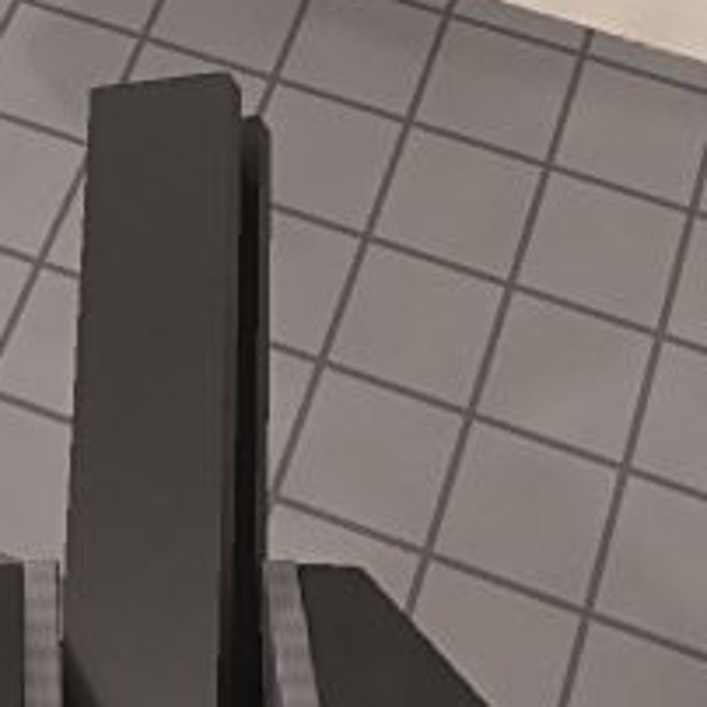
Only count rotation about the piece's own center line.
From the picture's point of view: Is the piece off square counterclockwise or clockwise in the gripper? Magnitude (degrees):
23° counterclockwise
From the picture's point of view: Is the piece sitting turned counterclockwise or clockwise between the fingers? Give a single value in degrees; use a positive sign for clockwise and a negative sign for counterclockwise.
-23
